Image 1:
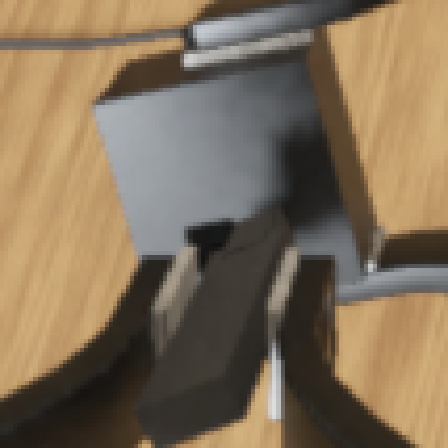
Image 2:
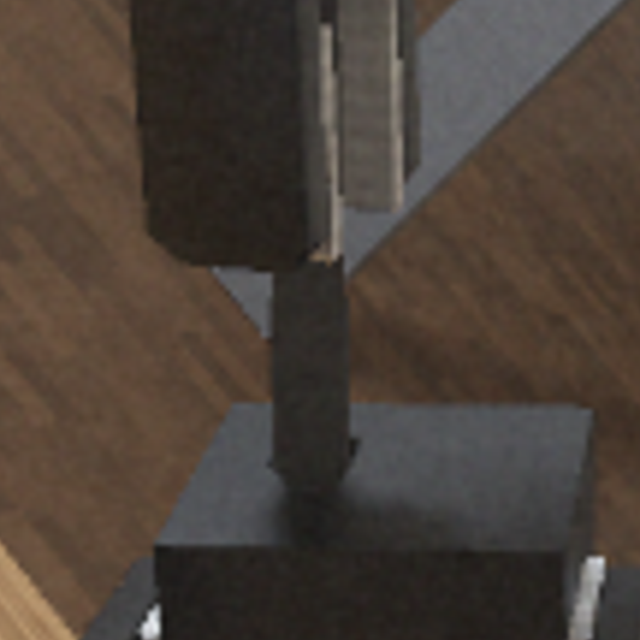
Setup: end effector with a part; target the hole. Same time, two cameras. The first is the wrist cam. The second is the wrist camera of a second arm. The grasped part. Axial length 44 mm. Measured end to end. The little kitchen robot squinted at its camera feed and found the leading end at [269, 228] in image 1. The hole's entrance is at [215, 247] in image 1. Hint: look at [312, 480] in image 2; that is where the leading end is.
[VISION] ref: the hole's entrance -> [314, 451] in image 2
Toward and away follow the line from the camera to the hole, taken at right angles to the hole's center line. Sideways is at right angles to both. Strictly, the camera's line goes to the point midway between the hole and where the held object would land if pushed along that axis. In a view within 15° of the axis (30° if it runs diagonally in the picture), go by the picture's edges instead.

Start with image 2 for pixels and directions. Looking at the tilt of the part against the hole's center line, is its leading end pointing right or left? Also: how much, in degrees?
Left, 2°

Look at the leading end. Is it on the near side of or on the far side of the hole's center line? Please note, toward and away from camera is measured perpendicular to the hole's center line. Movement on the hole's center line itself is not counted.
Near side

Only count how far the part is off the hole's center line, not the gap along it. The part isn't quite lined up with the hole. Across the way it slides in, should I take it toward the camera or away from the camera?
away

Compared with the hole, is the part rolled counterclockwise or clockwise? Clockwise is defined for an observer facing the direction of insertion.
Counterclockwise

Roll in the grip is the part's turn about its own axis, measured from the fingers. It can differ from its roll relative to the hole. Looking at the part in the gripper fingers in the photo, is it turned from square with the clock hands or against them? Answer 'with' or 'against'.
against

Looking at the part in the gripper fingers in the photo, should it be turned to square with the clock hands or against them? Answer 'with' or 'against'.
with
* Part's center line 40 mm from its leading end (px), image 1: [199, 392]
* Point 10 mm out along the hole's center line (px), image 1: [199, 284]
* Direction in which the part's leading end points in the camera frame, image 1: [0.03, -0.21, 0.98]
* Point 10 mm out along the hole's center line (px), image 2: [306, 309]
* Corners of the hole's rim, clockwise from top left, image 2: [281, 434], [362, 436], [348, 469], [265, 467]
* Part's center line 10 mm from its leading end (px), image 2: [309, 333]
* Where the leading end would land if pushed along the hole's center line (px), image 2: [313, 491]
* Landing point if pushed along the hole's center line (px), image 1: [270, 225]

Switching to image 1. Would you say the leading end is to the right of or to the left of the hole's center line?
Right

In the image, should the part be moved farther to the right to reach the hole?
No
